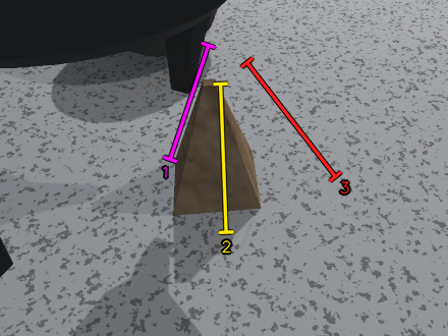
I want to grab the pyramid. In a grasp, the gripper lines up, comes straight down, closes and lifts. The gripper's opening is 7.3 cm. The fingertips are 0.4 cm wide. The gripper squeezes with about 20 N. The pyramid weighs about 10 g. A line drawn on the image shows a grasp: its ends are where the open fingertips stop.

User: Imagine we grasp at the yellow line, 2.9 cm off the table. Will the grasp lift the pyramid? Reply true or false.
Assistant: true
